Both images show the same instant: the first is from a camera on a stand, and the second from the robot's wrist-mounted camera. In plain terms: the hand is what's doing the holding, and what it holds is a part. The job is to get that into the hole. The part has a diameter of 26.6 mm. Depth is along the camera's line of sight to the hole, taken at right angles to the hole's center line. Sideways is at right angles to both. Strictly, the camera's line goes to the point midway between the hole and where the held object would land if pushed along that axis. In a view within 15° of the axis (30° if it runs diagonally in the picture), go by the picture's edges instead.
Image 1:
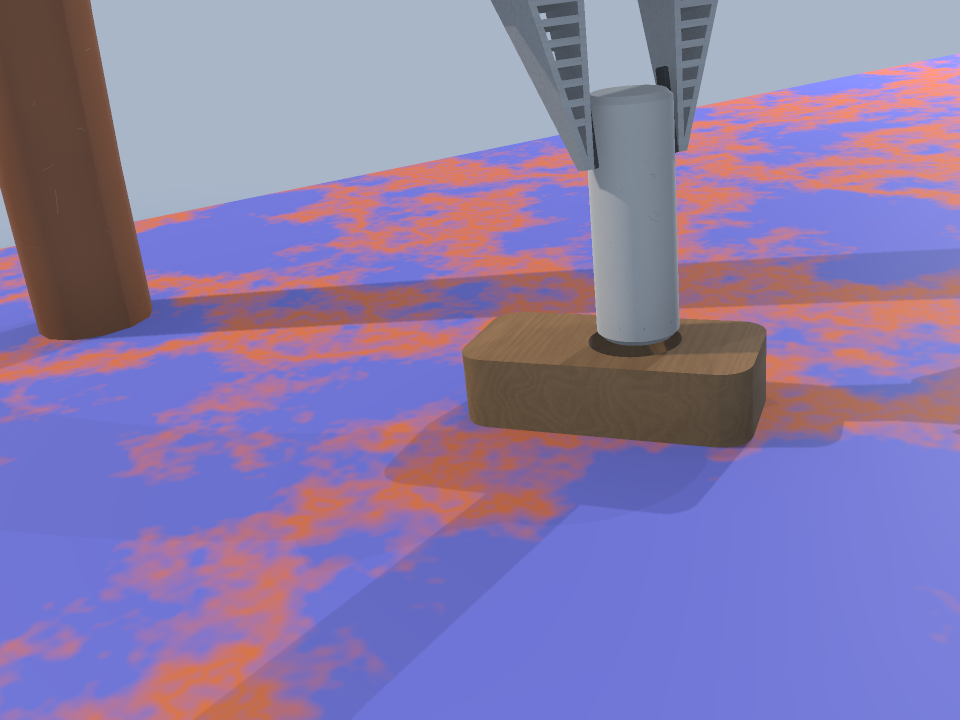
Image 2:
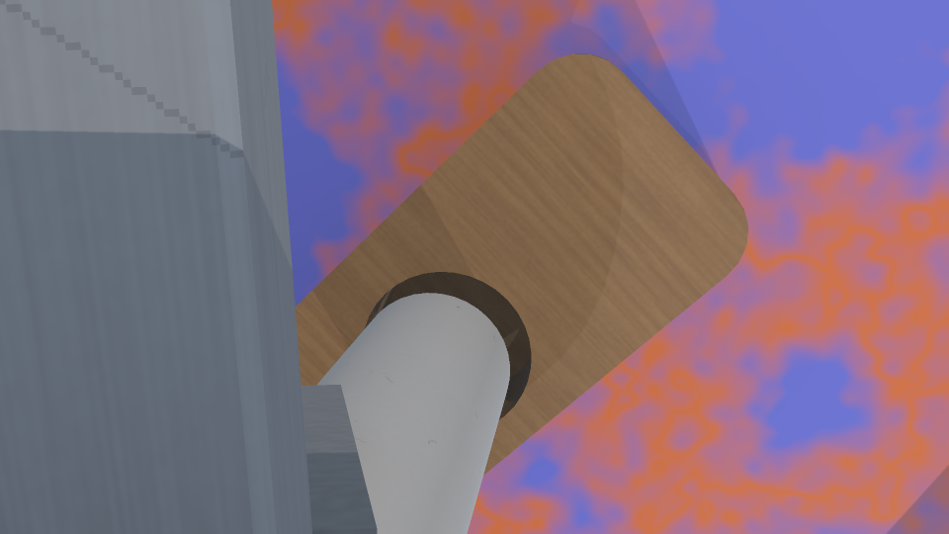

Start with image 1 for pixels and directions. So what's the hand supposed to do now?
It's lined up and straight, so slide it straight in.
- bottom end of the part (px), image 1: (638, 332)
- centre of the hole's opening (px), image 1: (634, 339)
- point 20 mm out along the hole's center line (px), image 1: (632, 281)
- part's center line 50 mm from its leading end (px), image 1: (631, 181)
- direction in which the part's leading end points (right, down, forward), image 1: [0.10, 0.92, 0.38]
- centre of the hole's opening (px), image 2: (445, 355)
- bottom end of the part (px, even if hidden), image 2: (435, 363)
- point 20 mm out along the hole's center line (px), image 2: (423, 398)
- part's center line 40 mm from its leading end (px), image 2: (378, 469)
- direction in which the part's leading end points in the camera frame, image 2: [0.14, -0.24, 0.96]
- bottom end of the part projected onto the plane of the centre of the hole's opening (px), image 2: (438, 358)
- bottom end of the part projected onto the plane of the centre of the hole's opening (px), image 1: (638, 340)
